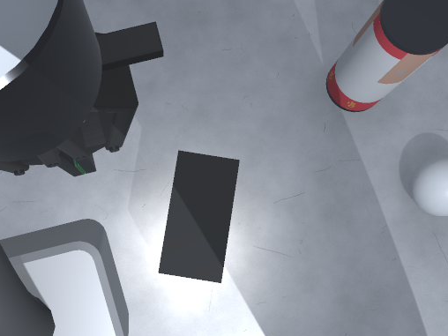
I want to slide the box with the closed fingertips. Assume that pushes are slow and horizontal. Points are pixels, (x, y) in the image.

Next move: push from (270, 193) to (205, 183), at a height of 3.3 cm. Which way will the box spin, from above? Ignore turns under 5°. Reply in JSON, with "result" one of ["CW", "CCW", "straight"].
{"result": "CCW"}
